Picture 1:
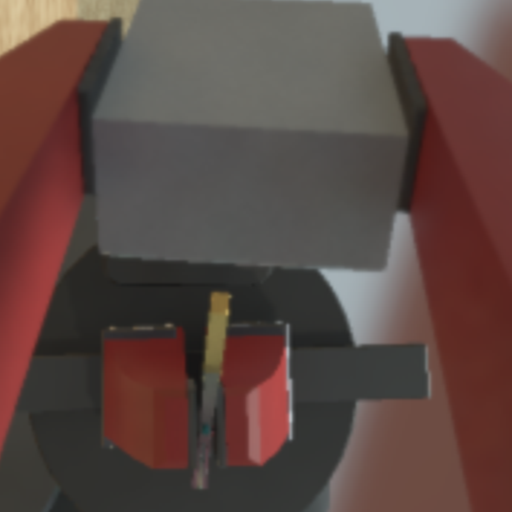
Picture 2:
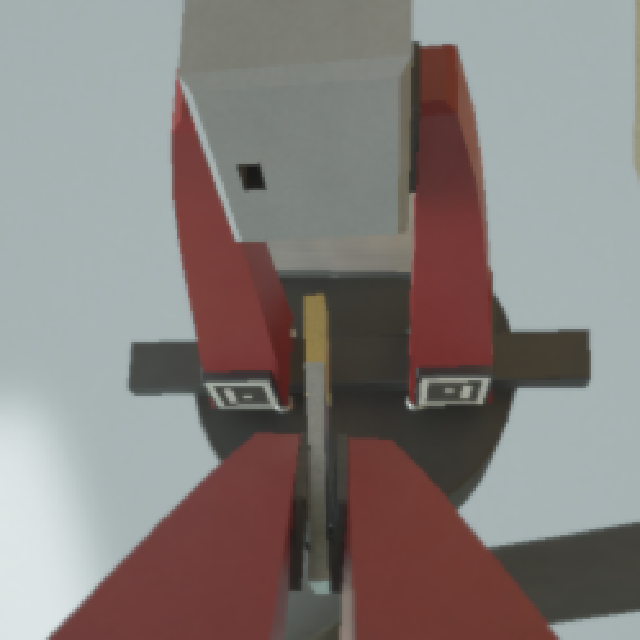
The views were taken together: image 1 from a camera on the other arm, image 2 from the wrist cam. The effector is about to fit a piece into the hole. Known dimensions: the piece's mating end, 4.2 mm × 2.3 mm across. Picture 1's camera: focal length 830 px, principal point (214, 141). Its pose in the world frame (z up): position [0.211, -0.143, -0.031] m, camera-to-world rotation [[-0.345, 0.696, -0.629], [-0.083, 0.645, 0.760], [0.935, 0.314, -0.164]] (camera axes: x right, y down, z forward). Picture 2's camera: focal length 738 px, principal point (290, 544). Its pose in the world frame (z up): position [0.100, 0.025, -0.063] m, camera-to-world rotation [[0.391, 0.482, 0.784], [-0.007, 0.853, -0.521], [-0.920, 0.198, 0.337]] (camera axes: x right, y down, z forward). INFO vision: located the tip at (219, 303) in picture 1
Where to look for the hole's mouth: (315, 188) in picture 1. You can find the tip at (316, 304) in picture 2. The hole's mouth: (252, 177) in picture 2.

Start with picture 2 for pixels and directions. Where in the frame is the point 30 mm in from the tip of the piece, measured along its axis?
(321, 545)
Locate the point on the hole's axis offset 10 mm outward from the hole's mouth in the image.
(248, 242)
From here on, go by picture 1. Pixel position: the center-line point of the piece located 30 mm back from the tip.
(203, 449)
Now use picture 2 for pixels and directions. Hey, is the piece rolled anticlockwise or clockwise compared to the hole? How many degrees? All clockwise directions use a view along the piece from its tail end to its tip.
Unclear from this view: probably between 9 degrees clockwise and 20 degrees anticlockwise. I'd look again from closer, or from another side.
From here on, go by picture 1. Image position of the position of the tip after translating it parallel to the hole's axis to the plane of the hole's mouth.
(225, 153)
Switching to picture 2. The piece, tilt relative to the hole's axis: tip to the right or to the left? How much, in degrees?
Left, 3 degrees
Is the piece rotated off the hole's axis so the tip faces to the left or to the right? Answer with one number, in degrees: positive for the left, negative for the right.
+3
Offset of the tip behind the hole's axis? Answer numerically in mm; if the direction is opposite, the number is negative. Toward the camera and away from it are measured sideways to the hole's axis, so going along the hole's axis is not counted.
-8.2
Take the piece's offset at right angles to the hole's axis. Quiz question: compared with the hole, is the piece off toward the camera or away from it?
Toward it
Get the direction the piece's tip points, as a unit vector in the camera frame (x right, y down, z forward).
[-0.01, -0.97, 0.25]
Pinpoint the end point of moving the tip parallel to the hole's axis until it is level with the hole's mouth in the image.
(322, 137)
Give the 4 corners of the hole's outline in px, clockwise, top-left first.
(238, 166), (259, 164), (265, 188), (245, 190)
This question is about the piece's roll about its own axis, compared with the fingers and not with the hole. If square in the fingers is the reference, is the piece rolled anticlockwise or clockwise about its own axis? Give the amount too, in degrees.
Hard to tell from this view: probably between 5 degrees clockwise and 24 degrees anticlockwise. I'd look again from closer, or from another side.
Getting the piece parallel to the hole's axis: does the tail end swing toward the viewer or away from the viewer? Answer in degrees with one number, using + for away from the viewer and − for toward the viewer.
+3
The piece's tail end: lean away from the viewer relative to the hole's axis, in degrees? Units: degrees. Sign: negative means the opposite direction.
-3
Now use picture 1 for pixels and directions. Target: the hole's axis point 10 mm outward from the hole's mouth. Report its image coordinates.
(308, 259)
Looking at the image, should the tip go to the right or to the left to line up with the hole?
Right
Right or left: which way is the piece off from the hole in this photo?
It's off to the left.
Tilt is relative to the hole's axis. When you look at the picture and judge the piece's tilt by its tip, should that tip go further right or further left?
The tip should go further left.
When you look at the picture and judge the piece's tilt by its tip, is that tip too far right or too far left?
The tip is too far right.
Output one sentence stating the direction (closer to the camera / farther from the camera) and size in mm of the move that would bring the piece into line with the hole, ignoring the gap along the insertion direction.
Move it 6.1 mm closer to the camera.
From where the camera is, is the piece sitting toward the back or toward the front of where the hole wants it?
back
